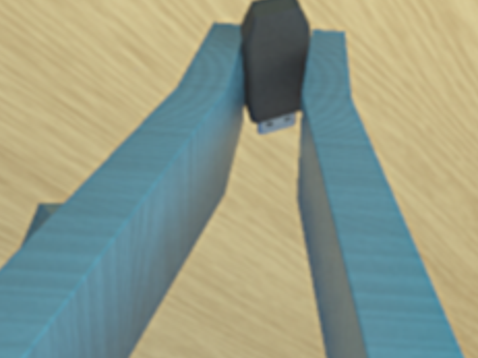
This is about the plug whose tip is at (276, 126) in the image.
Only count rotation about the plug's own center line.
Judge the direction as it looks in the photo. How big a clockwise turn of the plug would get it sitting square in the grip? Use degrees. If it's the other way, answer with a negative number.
24.1
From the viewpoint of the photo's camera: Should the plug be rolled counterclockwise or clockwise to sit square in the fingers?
clockwise
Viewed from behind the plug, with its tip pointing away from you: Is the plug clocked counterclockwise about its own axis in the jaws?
yes
